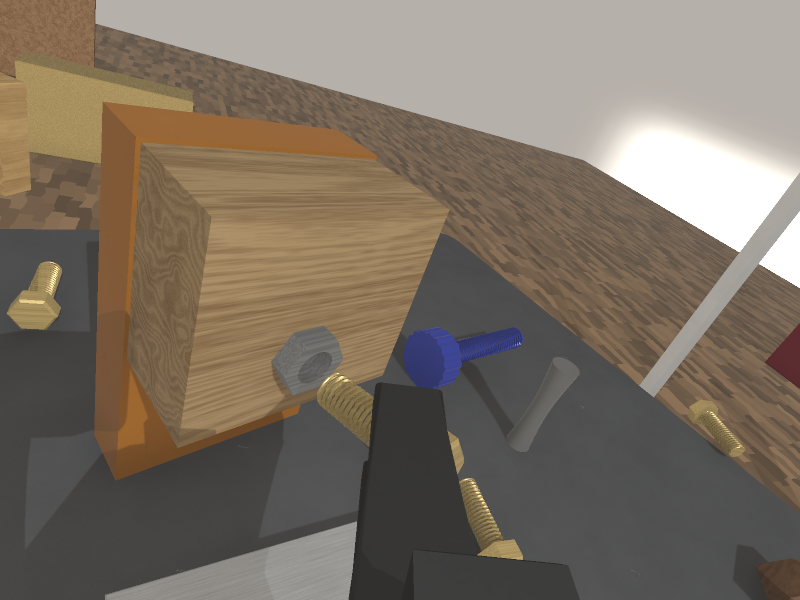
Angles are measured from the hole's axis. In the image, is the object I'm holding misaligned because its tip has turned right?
No
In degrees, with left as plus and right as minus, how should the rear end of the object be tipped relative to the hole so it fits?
+7°
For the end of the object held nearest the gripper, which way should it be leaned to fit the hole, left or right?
left
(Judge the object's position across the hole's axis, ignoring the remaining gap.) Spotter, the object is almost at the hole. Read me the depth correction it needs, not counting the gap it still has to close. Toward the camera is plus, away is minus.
-4.1 mm
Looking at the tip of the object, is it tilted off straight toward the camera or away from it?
Away
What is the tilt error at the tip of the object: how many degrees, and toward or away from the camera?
8° away from the camera
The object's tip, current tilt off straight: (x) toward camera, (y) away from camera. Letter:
y
